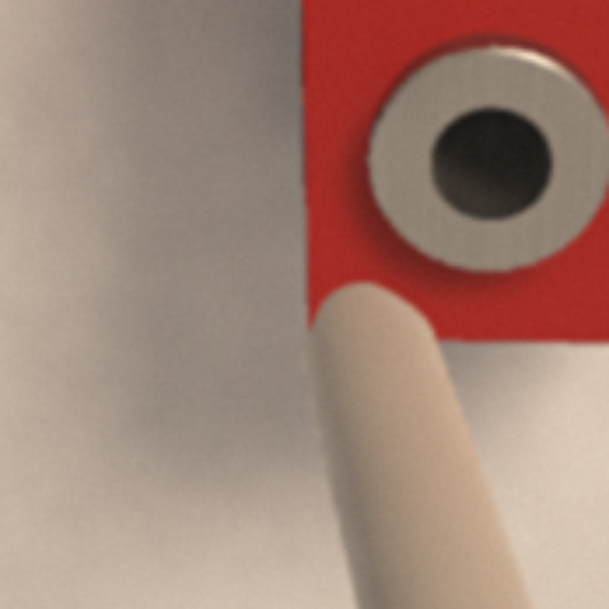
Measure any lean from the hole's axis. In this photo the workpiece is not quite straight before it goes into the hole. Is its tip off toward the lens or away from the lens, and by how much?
Away from the lens, 6°
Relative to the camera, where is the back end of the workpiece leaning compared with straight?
Toward the camera
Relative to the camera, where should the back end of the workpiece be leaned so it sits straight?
Away from the camera
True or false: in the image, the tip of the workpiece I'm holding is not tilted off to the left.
False
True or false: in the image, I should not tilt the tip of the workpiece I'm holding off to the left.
True
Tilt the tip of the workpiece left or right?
Right
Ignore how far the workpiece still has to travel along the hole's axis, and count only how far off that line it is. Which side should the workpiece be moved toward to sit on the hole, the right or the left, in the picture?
right
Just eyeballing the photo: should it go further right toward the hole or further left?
It should go further right.
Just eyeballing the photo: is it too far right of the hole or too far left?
It's too far left.
